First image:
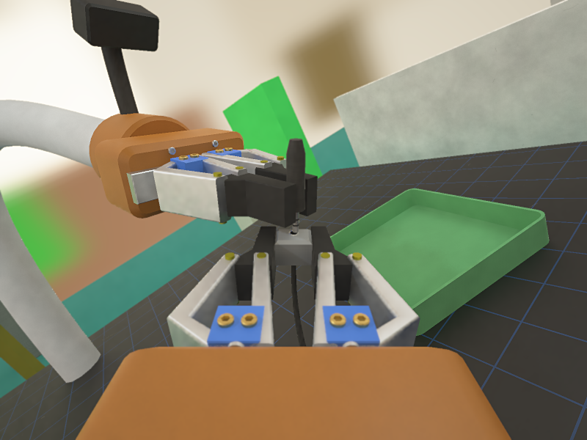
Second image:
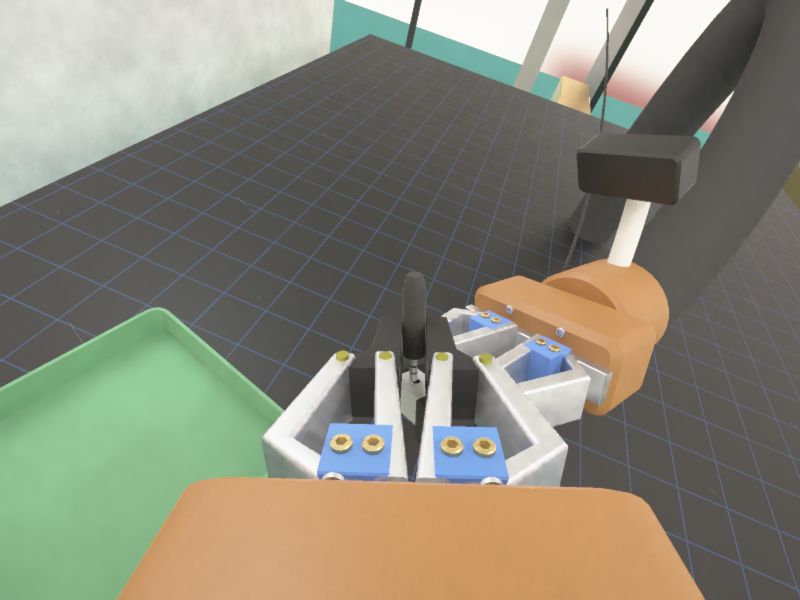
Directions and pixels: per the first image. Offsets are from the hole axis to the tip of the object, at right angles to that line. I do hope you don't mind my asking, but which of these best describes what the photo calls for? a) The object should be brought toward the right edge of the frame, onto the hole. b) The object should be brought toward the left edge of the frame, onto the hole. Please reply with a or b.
b
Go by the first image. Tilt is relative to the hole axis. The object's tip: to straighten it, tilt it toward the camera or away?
Away, by 5°.
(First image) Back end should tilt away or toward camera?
toward
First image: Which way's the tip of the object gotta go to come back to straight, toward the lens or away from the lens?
Away
